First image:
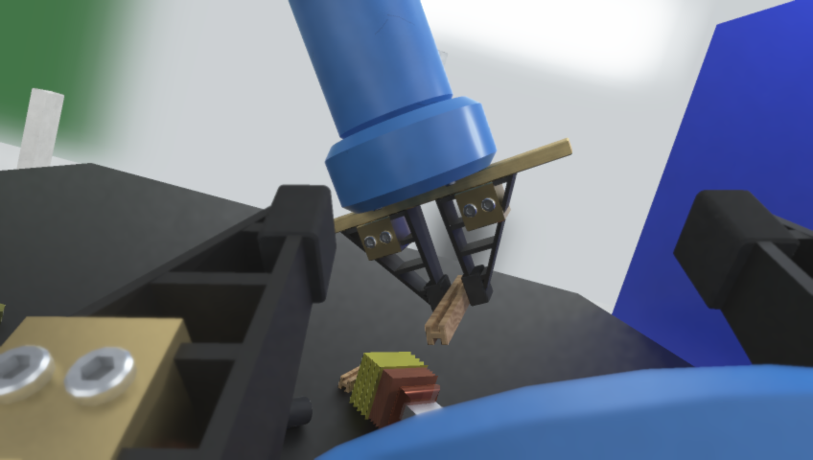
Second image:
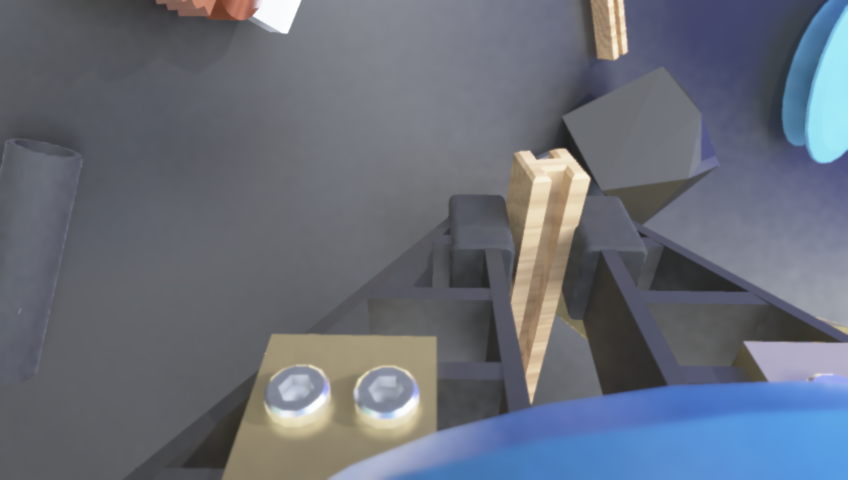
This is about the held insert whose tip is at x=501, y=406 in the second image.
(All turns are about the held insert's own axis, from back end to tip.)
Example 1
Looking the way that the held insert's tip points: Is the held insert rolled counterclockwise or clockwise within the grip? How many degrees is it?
Counterclockwise, 12 degrees
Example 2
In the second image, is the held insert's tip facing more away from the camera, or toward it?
Away
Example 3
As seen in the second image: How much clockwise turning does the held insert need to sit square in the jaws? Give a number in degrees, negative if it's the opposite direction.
12
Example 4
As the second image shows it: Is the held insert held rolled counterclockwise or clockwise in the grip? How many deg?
Counterclockwise, 12 degrees
